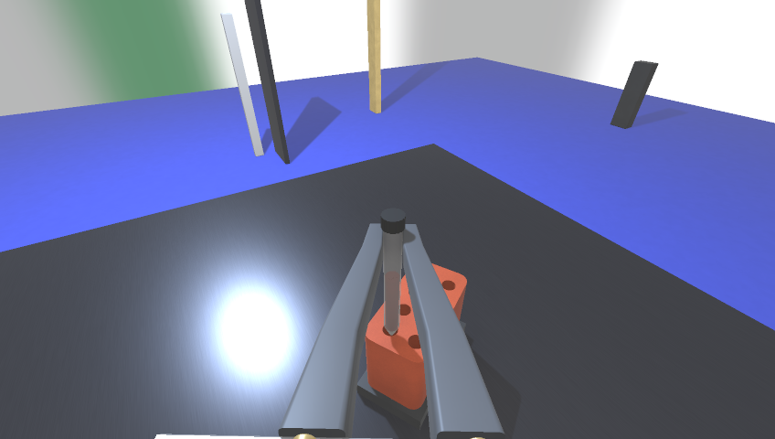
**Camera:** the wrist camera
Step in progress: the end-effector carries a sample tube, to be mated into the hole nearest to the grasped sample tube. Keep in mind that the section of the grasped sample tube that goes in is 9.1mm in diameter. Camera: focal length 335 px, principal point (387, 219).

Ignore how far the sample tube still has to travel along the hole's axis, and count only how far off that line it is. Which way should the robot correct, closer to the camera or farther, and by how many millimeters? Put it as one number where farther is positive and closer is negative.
+3.1 mm

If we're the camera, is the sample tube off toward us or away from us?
toward us

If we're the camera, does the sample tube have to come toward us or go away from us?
away from us
